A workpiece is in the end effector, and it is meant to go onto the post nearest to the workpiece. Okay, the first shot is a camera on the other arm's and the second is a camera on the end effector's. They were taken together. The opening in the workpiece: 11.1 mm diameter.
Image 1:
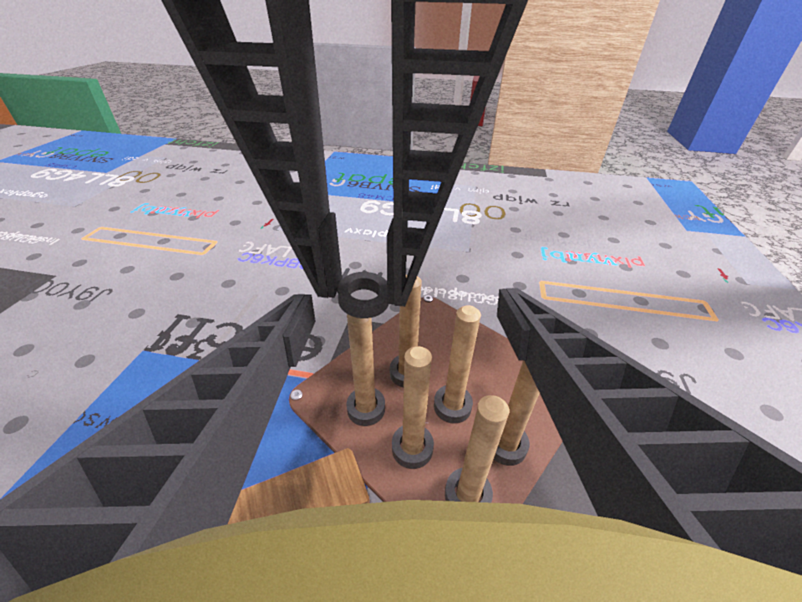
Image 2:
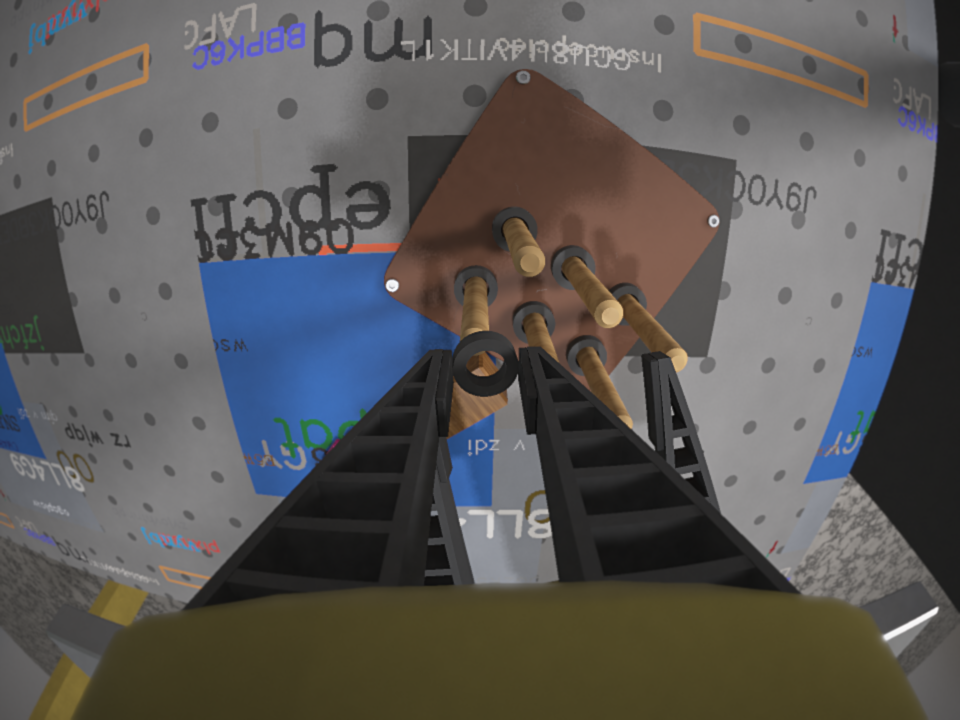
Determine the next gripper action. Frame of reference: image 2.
Tilt the workpiece's rear end 5 degrees to the left and 3 degrees toward the viewer, pivoting on its leading end. Move the workpiece 2.8 mm to the left and 1.4 mm toward the viewer. Then push it straight on.
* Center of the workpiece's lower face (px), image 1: (364, 300)
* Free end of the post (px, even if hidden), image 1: (358, 312)
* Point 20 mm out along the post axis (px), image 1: (355, 267)
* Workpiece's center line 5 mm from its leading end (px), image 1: (364, 290)
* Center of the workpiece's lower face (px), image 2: (484, 359)
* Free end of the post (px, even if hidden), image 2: (474, 344)
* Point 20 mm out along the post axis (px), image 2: (473, 375)
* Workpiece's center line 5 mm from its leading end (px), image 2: (485, 367)
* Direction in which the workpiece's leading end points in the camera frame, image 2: [-0.08, -0.47, 0.88]
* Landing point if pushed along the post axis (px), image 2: (484, 348)
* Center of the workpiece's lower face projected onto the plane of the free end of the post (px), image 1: (364, 315)
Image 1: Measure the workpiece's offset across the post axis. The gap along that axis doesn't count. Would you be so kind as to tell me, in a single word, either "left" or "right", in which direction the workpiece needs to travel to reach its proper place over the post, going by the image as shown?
left
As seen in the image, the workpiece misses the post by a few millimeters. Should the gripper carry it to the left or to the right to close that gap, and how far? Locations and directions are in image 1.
To the left, 2.2 mm
